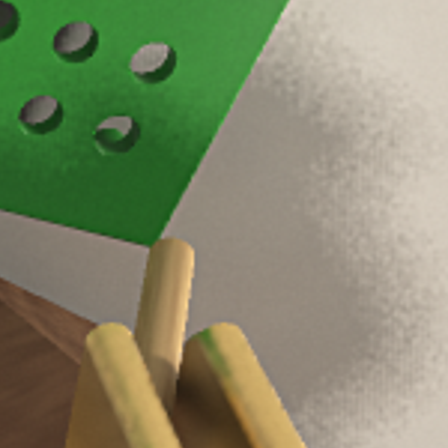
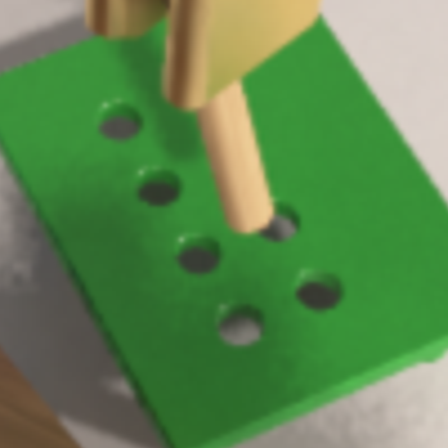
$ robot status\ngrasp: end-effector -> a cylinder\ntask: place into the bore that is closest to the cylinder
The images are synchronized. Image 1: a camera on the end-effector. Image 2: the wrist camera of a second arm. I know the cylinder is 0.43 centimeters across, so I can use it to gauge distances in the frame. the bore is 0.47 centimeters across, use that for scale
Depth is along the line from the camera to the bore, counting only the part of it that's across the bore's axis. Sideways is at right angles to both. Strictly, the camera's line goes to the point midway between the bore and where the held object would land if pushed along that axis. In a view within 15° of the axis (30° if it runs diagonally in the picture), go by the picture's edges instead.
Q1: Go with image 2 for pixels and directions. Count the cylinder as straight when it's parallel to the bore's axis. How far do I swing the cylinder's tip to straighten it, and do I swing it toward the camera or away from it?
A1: 11°, away from the camera
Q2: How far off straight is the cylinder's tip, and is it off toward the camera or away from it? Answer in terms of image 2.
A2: 11°, toward the camera
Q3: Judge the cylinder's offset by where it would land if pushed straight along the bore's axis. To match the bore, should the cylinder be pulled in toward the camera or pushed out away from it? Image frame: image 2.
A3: Pushed out
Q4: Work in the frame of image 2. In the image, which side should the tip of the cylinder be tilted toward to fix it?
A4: Left
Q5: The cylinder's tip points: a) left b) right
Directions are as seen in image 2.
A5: b
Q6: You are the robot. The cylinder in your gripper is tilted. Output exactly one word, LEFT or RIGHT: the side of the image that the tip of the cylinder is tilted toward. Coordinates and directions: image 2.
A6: RIGHT
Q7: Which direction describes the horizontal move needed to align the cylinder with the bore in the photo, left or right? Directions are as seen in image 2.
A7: Right
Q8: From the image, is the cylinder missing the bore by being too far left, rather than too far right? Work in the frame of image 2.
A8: Yes
